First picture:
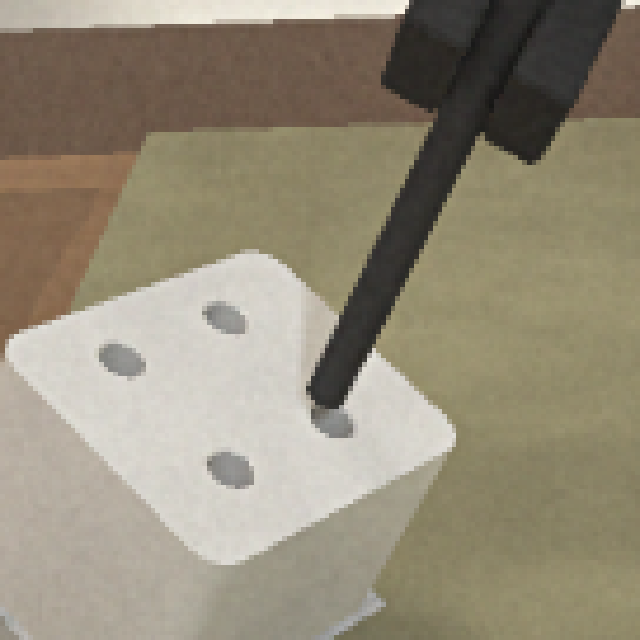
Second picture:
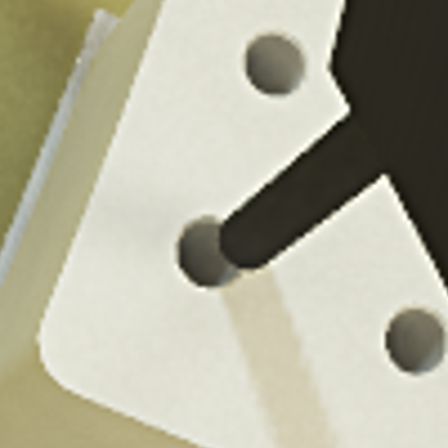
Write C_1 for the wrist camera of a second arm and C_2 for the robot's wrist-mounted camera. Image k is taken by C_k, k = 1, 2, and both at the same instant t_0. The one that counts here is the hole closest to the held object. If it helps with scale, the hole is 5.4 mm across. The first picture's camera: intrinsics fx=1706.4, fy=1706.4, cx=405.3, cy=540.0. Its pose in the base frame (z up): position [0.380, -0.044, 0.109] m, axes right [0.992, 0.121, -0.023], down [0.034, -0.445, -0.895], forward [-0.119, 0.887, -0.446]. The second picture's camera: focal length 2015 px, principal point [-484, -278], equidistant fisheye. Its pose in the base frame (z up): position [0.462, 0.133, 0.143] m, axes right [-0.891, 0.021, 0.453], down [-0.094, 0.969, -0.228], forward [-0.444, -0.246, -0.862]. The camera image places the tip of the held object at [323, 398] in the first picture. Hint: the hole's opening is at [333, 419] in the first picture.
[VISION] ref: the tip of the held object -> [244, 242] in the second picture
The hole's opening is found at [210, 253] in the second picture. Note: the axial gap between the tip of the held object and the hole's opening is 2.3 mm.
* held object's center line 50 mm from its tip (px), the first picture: [502, 35]
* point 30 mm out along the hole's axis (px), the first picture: [431, 222]
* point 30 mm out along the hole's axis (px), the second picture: [357, 131]
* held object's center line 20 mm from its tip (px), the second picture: [341, 164]
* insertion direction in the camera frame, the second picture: [0.00, 0.49, 0.87]
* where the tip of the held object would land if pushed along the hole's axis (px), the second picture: [235, 250]
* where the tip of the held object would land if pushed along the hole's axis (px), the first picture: [317, 412]

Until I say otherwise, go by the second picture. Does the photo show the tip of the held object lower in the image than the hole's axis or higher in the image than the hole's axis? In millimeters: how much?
0 mm

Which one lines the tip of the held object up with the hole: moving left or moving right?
left

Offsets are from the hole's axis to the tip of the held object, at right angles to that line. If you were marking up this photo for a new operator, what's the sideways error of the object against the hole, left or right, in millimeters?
Right, 2 mm

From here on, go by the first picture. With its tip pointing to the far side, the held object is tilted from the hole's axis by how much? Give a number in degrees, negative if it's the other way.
0
